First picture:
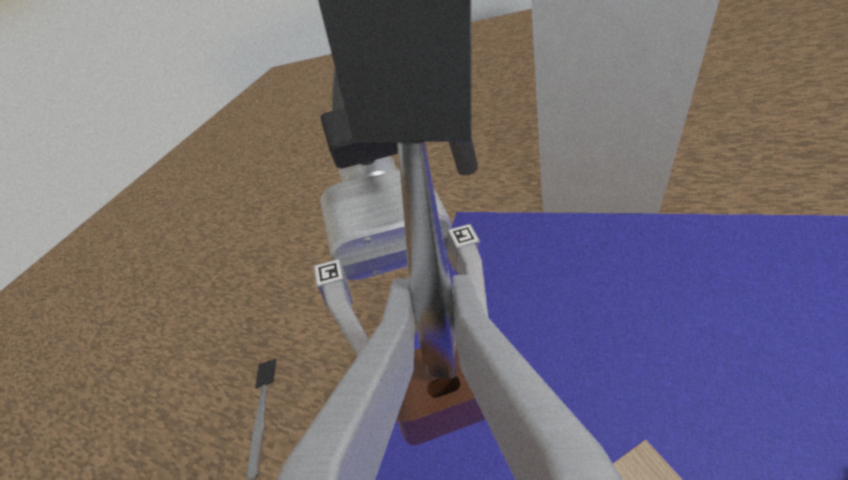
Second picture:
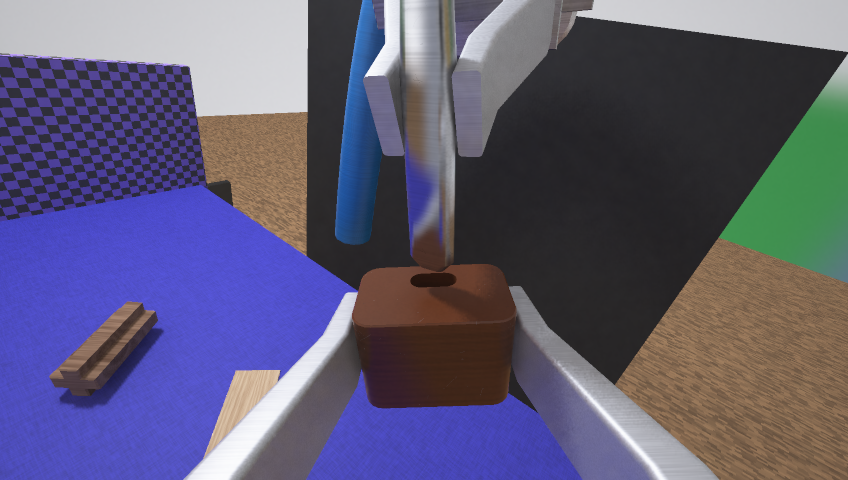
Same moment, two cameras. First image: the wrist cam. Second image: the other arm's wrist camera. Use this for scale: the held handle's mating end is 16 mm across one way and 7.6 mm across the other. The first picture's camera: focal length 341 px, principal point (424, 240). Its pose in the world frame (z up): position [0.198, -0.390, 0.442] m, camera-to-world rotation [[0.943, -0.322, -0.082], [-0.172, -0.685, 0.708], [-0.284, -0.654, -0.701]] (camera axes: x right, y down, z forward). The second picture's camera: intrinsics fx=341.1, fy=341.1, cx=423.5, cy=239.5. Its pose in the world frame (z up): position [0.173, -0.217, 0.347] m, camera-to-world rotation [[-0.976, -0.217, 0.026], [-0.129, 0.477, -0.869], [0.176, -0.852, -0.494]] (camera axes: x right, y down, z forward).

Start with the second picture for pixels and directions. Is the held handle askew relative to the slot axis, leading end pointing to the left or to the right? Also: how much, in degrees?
left, 1 deg

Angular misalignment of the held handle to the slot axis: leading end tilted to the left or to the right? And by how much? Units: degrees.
left, 1 deg

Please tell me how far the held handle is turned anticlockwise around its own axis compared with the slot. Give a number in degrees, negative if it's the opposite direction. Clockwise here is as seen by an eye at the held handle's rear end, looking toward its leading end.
-29

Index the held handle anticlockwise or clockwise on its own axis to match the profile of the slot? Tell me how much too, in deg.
anticlockwise, 29 deg

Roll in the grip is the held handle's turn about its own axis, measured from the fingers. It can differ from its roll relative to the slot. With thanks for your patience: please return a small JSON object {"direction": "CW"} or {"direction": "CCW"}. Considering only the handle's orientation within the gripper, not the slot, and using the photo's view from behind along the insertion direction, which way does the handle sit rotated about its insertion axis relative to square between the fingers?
{"direction": "CW"}

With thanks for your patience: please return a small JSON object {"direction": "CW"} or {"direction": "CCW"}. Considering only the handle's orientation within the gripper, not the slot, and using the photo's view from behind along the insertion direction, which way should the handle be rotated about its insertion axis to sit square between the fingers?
{"direction": "CCW"}

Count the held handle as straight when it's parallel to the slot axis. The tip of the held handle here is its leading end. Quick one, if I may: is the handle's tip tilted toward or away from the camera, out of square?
Away

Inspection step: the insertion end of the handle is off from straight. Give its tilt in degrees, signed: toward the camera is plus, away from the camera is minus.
-3°

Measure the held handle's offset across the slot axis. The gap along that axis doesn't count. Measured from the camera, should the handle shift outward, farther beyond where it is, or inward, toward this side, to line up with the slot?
Outward
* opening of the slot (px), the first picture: (443, 385)
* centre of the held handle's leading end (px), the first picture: (441, 373)
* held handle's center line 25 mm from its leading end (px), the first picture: (438, 346)
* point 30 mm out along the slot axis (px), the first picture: (441, 357)
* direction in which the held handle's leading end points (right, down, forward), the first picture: [0.10, 0.74, 0.67]
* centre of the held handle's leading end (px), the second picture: (432, 266)
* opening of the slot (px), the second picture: (433, 279)
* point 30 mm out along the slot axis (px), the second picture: (430, 205)
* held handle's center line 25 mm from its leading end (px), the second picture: (430, 201)
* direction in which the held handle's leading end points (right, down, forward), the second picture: [0.03, 0.85, 0.52]
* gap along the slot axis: 8 mm
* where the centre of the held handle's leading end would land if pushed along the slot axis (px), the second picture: (433, 284)
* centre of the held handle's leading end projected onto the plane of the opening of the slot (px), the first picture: (442, 380)

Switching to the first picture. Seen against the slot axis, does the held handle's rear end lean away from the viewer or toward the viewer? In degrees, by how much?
away, 3 deg

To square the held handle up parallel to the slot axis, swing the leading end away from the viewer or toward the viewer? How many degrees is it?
away, 3 deg
